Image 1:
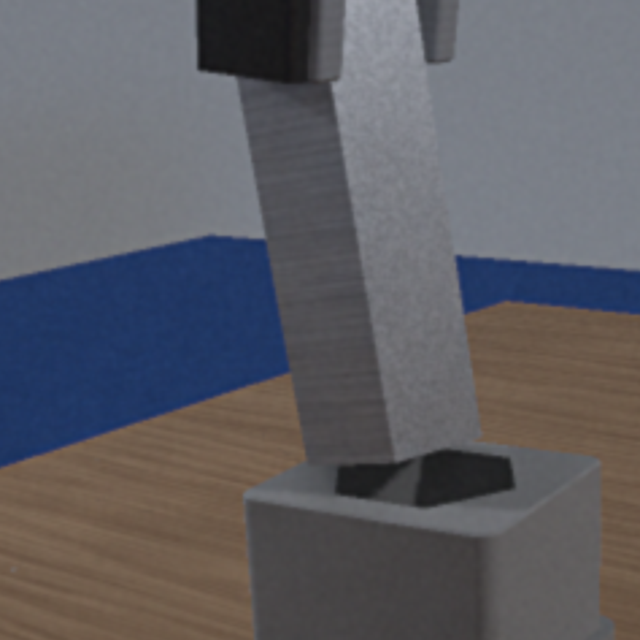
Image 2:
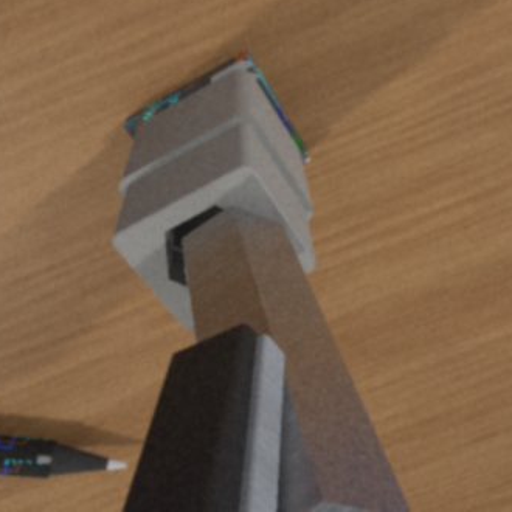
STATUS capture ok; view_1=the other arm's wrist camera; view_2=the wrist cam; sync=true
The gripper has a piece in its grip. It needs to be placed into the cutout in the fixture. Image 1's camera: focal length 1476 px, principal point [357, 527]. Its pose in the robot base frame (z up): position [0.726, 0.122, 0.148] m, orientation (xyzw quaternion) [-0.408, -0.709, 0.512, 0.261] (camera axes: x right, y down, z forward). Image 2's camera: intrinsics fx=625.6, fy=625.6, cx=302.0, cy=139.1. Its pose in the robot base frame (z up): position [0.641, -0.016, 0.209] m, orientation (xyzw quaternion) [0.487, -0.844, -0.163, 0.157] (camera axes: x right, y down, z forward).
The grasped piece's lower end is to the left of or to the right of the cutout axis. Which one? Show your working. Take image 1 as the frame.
Leading end at [394, 441], cutout at [424, 475]
Gap along the axis ≈ 3.9 mm
Pushed straight in, it lands at [395, 470]
Its miss has a component of 29.2 px to the left
Scale that way ≈ 7.72 px/mm
Offset = 29.2 / 7.72 = 3.8 mm
=> Left
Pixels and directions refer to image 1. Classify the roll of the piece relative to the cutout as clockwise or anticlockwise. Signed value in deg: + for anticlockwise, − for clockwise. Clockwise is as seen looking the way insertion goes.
2
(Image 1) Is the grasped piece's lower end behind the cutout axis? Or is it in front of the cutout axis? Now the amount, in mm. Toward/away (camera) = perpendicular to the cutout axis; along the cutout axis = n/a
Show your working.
Image 1: leading end at [394, 441], cutout at [424, 475]
Image 2: leading end at [235, 256], cutout at [216, 254]
Let g be the gap along the axis, d the offset away from image 1's camera, and s the offset to the right in image 1
s ≈ -3.8 mm
In image 1 it looks 4.5 mm out along the axis: 0.95 g + 0.31 d = 4.5
In image 2 it looks 4.0 mm across the axis (right is positive): 0.9 d - 0.44 s = 4.0
Solving: g = 3.9 mm, d = 2.6 mm
=> Behind, 2.6 mm
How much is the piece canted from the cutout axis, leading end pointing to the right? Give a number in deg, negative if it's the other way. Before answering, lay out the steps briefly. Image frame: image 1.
Leading end at [394, 441]
30 mm back along its center line: [354, 207]
If it were straight, that would be at [384, 206]
The difference has a component of 30.3 px to the left
At about 8.09 px/mm, that's 30.3 / 8.09 = 3.7 mm
Its back end leans asin(3.7 / 30) = 7° that way, so its leading end points to the right
=> 7
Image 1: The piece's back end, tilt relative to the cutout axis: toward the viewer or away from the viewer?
Away
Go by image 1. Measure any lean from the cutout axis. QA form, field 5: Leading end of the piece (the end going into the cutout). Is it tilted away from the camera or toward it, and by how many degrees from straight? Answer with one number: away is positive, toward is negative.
-5°
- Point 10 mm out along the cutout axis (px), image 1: [422, 399]
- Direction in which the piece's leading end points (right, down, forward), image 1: [0.17, 0.95, 0.25]
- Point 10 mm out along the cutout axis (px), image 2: [216, 281]
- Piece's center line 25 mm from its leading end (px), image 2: [254, 326]
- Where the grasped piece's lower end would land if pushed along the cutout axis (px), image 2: [235, 246]
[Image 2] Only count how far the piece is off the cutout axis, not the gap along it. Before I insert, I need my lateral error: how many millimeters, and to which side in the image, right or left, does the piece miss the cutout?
4.1 mm, right
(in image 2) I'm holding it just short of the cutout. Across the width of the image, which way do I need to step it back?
To the left.
